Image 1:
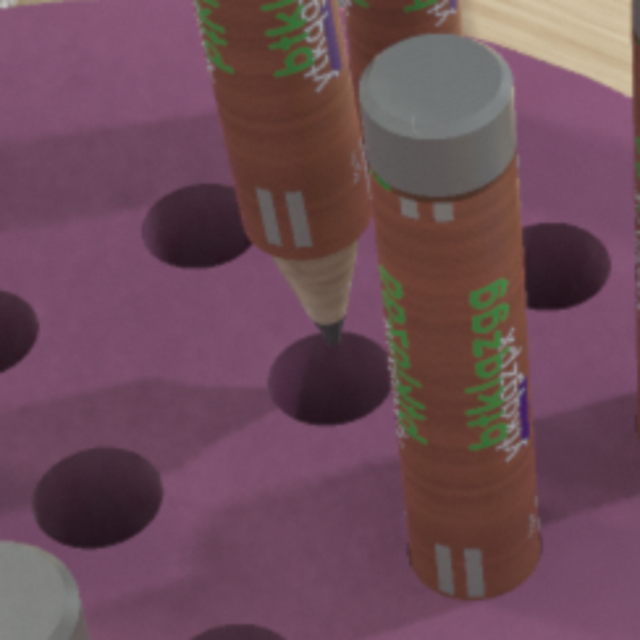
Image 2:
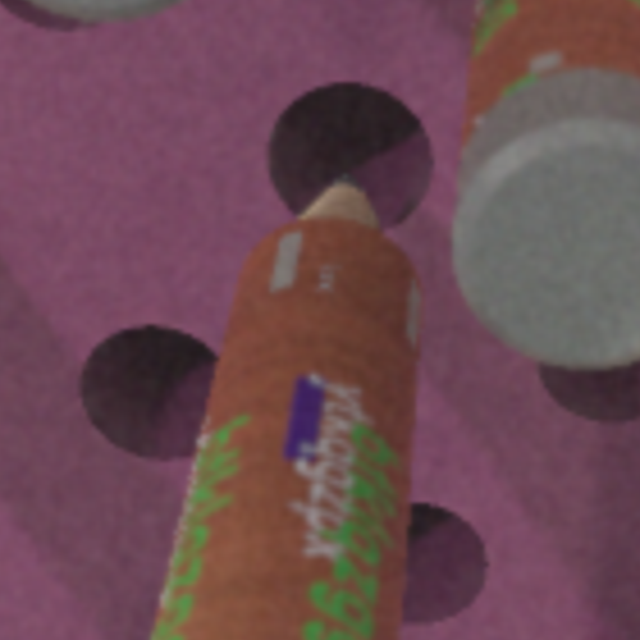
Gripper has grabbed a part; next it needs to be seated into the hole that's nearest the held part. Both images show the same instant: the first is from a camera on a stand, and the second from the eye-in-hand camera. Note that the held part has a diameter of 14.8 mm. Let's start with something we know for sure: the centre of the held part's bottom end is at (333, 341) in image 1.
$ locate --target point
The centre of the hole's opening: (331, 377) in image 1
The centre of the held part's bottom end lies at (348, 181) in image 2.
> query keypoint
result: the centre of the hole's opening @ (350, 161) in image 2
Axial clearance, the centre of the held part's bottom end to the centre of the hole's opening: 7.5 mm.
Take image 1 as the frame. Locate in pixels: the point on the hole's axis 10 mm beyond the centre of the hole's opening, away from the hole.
(323, 321)
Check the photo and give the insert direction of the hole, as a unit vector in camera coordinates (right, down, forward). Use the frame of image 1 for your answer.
[0.04, 0.68, 0.73]
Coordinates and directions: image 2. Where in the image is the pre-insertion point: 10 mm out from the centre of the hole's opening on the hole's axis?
(340, 205)
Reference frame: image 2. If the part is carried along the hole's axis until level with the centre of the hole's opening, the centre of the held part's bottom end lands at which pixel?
(355, 148)
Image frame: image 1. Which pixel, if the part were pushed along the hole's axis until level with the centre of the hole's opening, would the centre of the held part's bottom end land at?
(339, 383)
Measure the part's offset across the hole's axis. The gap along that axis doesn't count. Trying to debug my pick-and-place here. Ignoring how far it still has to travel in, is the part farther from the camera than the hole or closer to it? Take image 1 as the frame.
Closer
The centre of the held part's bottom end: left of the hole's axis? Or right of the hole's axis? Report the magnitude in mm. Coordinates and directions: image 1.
Right, 0.9 mm
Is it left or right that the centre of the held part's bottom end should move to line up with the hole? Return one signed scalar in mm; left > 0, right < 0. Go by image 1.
0.9
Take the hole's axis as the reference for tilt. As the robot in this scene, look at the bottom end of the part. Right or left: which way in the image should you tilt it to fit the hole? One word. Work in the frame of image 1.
left
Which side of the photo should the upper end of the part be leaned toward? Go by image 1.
The right.
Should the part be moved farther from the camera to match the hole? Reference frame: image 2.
Yes
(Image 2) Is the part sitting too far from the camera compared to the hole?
No
